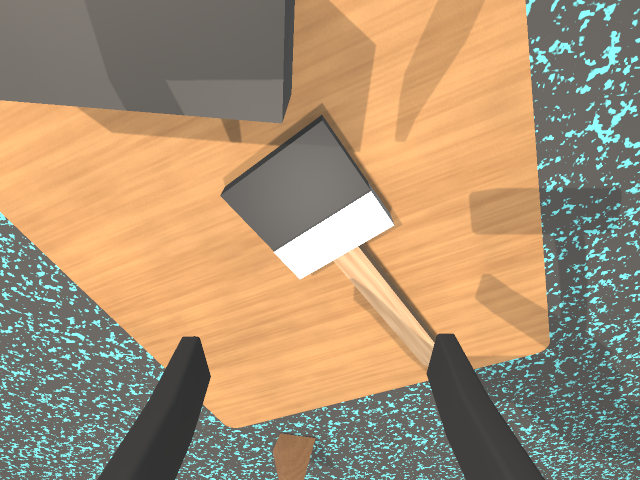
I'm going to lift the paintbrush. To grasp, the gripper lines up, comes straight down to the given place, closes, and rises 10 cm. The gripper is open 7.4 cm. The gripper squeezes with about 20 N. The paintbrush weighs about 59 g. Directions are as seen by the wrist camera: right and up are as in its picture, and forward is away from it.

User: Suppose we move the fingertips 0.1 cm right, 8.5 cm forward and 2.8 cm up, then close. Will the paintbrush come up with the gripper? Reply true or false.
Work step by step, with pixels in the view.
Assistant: Open fingertips: [257, 259] and [385, 257]
Their height above the table: 2.1 cm
Way in: clear.
Between the pads: nothing. They close 0.8 cm short of it.
Answer: false
